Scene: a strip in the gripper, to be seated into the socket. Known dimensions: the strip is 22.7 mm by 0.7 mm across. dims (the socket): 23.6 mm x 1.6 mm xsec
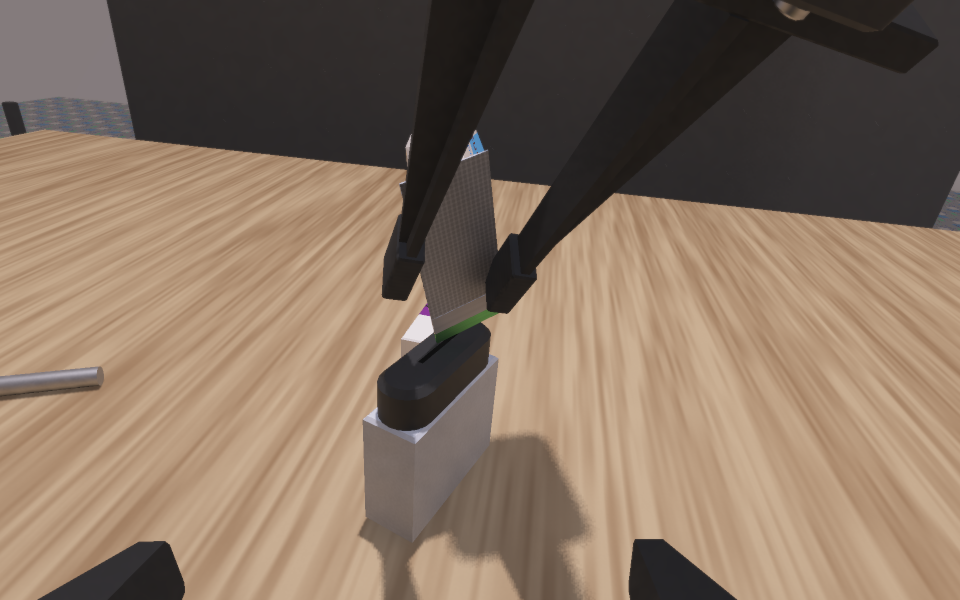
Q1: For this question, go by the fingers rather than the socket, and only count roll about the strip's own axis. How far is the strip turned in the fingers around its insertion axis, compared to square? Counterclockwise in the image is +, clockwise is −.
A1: 22°
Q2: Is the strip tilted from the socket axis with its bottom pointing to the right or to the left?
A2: right
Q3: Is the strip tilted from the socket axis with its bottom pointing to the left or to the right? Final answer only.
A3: right
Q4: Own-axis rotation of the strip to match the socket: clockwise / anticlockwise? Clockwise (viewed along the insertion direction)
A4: anticlockwise
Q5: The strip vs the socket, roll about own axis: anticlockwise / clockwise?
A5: clockwise
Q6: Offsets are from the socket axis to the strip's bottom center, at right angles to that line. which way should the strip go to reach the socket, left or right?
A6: left
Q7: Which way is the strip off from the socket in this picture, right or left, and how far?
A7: Right, 7.7 mm
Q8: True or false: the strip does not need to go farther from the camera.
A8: True
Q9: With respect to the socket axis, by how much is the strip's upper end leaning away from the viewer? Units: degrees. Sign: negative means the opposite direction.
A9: -18
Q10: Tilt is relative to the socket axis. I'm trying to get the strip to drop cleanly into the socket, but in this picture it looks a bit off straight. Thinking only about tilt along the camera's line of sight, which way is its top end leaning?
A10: Toward the camera
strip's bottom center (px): (470, 326)
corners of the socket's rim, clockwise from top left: (417, 360), (461, 325), (465, 326), (422, 362)
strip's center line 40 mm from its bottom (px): (453, 217)
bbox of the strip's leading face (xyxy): [437, 309, 503, 343]
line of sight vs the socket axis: 57 degrees
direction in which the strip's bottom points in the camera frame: [0.10, 0.71, 0.69]
